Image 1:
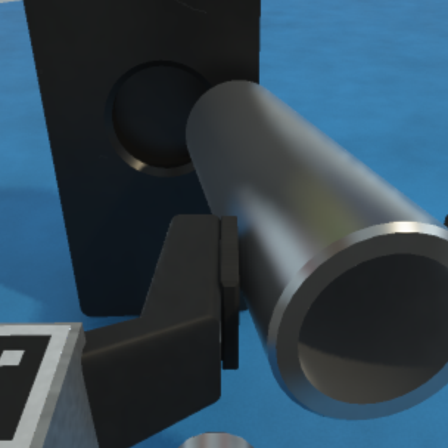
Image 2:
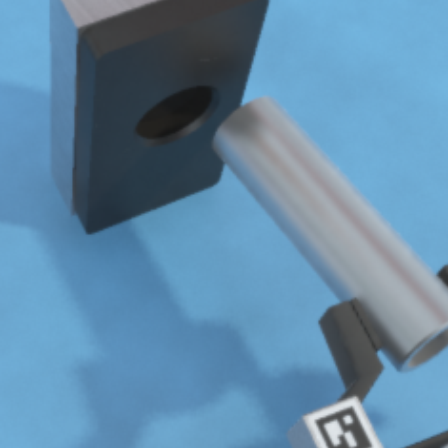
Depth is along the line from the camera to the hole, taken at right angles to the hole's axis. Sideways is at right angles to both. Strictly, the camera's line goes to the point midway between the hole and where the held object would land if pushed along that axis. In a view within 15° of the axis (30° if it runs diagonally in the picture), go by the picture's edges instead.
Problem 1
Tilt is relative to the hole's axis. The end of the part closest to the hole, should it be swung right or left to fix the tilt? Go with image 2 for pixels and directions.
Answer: It should be swung right.
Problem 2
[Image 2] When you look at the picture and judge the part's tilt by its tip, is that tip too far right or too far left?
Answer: The tip is too far left.
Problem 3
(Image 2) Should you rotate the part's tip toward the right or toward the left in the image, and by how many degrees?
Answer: Toward the right, 8°
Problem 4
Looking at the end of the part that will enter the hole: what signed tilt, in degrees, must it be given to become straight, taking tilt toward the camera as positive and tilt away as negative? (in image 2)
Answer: 3°
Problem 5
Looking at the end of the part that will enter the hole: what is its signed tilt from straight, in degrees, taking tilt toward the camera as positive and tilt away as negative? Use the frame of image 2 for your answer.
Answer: -3°
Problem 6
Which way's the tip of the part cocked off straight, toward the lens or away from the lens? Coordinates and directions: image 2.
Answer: Away
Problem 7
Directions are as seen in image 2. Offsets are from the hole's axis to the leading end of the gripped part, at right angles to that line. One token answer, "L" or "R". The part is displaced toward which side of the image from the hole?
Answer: R
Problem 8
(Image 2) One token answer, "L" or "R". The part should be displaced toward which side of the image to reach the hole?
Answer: L
